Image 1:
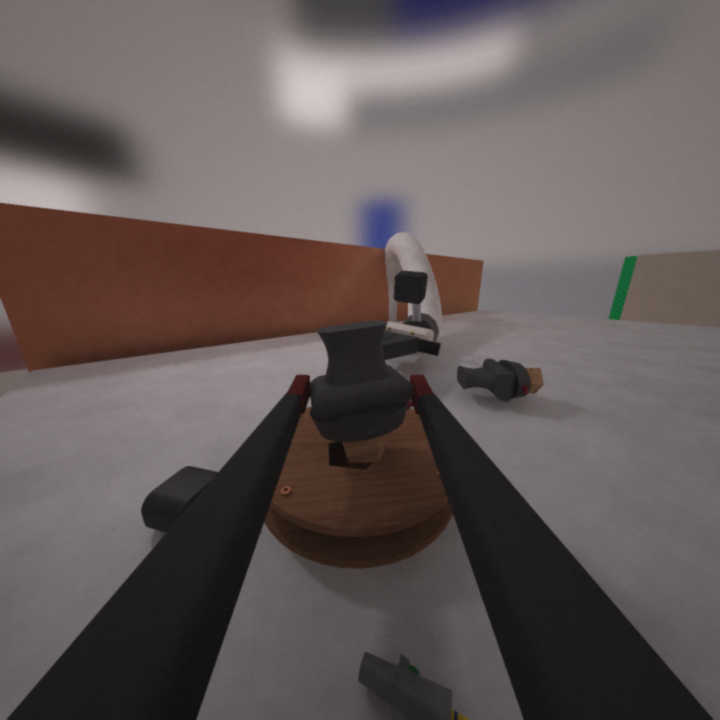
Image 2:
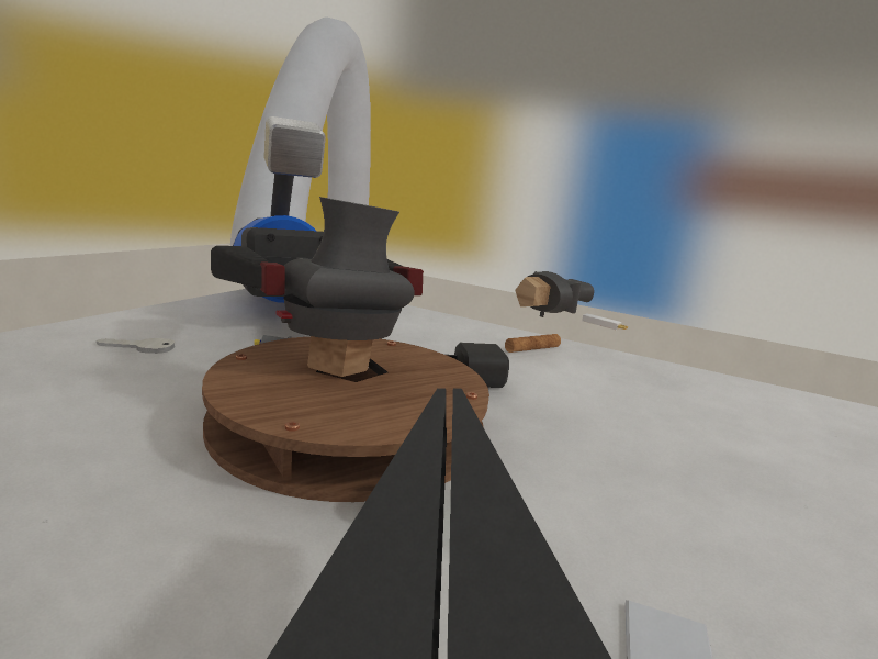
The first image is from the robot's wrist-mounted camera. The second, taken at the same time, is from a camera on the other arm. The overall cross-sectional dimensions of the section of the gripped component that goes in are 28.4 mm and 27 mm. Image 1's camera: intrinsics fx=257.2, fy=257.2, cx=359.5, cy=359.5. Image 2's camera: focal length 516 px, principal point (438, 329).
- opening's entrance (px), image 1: (352, 451)
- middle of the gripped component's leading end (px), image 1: (365, 449)
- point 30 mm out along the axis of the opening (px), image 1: (352, 407)
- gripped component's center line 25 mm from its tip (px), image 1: (361, 412)
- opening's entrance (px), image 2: (351, 368)
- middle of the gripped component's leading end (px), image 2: (336, 366)
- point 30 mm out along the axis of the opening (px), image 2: (355, 307)
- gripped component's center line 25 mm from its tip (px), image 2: (344, 315)
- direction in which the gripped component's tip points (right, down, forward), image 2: [-0.19, 0.96, 0.22]
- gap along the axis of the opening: 1 mm
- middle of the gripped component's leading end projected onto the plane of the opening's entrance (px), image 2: (336, 369)
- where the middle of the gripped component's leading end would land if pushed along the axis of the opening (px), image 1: (365, 451)

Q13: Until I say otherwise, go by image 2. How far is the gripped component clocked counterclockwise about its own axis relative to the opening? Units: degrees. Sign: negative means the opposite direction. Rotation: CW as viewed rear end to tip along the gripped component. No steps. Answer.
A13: 5

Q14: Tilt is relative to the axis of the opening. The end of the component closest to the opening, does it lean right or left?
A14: It leans left.

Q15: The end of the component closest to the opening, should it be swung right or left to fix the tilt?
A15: It should be swung right.

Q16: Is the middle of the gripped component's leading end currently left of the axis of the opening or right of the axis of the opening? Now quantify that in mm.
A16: 7 mm left

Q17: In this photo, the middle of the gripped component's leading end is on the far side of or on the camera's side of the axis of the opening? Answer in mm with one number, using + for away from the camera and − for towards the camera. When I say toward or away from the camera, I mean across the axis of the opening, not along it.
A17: -2

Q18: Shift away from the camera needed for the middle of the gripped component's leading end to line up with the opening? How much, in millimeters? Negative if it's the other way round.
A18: 2

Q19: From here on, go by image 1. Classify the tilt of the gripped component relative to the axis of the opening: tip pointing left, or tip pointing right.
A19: right

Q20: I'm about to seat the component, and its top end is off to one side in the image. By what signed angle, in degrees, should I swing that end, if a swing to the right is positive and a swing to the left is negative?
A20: 5°
